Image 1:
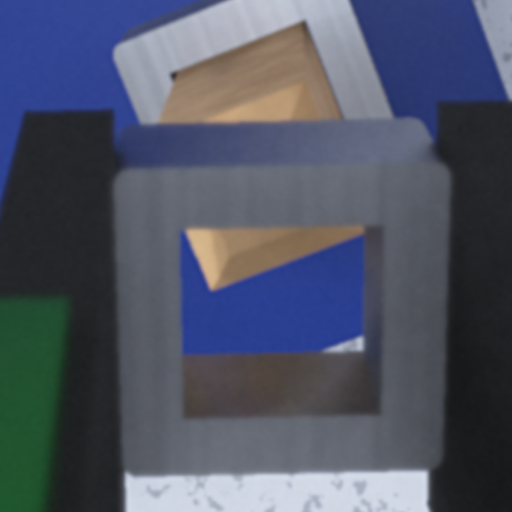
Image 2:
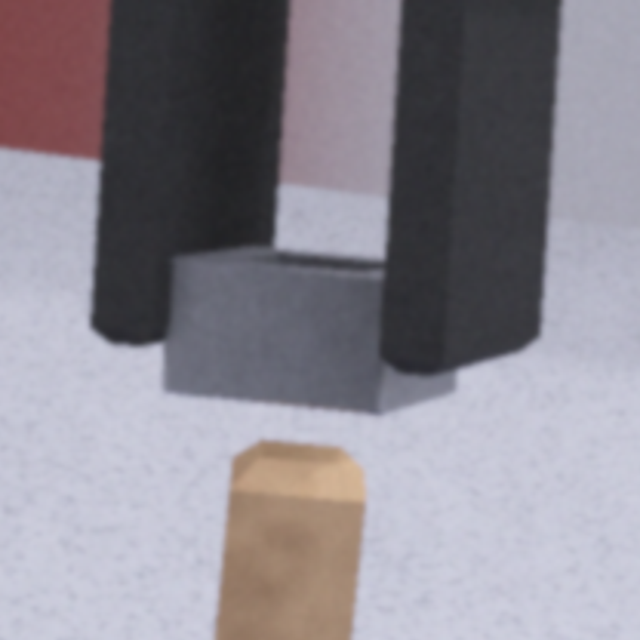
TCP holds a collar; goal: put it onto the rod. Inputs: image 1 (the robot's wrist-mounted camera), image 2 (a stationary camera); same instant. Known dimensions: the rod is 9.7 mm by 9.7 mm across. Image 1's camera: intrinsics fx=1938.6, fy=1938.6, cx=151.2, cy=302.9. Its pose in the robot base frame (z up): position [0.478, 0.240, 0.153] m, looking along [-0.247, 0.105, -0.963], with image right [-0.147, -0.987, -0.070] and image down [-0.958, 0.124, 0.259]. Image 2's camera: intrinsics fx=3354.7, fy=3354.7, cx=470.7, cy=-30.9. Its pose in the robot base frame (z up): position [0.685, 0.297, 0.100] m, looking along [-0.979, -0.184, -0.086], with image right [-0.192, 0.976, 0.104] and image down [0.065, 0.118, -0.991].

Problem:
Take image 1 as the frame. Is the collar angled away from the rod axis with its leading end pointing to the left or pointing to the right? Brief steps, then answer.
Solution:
Leading end at (271, 266)
10 mm back along its center line: (282, 327)
If it were straight, that would be at (269, 313)
The difference has a component of 13.6 px to the right
At about 19.55 px/mm, that's 13.6 / 19.55 = 0.7 mm
Its tail end leans asin(0.7 / 10) = 4° that way, so its leading end points to the left
=> Left

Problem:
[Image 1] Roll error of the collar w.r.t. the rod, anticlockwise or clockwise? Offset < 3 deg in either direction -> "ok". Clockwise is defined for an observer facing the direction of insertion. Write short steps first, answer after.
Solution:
Across its leading end, its midline runs from (120, 269) to (422, 263)
Matched to the rod, that would run from (132, 320) to (413, 211)
So it's rolled about 21° clockwise
=> Clockwise

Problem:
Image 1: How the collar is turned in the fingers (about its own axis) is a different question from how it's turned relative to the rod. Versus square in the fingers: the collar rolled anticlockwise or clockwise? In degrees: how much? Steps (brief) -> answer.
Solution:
Across its leading end, its midline runs from (120, 269) to (422, 263)
Square in the fingers, that would run from (120, 269) to (422, 263)
So it's rolled about 0°
=> 0 deg

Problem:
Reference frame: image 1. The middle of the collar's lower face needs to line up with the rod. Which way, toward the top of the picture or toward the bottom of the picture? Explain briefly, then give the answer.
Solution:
Leading end at (271, 266), rod at (256, 194)
Gap along the axis ≈ 3.5 mm
Pushed straight on, it lands at (272, 251)
Its miss has a component of 57.0 px toward the bottom of the picture
Scale that way ≈ 16.92 px/mm
Offset = 57.0 / 16.92 = 3.4 mm
=> Up

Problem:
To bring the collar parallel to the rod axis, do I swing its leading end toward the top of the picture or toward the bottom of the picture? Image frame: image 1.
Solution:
Down

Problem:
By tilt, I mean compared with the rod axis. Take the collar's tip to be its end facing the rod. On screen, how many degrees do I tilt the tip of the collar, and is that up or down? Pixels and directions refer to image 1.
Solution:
4°, down
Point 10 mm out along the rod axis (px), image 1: (253, 233)
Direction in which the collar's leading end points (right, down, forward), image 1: [0.00, -0.33, 0.94]
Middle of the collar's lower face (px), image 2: (311, 393)
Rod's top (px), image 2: (300, 451)
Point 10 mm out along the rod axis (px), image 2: (314, 313)
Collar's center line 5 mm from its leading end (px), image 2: (316, 324)
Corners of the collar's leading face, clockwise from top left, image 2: (157, 393), (246, 371), (459, 393), (382, 416)
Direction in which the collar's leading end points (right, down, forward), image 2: [-0.06, 1.00, -0.01]
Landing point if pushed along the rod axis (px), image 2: (306, 441)

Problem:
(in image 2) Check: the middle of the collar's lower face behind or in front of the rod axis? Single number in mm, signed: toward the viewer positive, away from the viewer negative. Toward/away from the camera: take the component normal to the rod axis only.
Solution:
-3.5

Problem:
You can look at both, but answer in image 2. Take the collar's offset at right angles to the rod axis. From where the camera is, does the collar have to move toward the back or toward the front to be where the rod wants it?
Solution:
front
